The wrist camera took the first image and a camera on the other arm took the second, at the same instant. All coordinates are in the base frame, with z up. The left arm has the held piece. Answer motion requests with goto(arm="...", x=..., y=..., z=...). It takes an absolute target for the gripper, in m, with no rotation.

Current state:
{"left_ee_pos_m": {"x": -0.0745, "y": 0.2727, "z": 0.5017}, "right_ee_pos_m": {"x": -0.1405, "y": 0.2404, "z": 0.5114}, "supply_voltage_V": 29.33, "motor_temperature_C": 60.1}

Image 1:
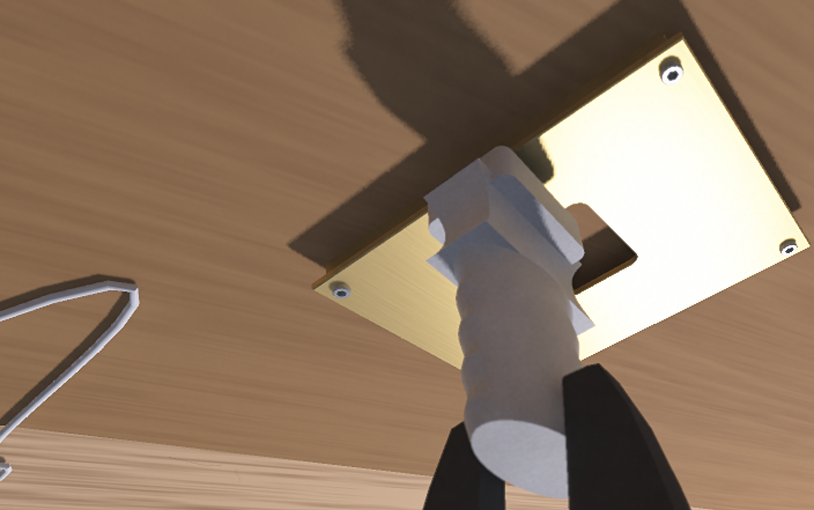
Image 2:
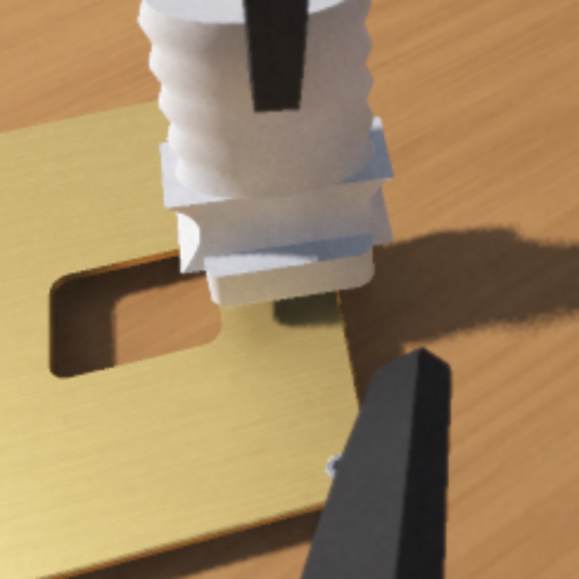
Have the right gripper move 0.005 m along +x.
goto(arm="right", x=-0.1355, y=0.2404, z=0.5114)

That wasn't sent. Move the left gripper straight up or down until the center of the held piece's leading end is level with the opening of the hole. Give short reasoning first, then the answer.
Now at {"x": -0.0745, "y": 0.2727, "z": 0.5017}
Move by {"x": 0.0000, "y": 0.0000, "z": -0.0057}
x: -0.0745 + 0.0000 = -0.0745
y: 0.2727 + 0.0000 = 0.2727
z: 0.5017 - 0.0057 = 0.4960
Answer: goto(arm="left", x=-0.0745, y=0.2727, z=0.4960)
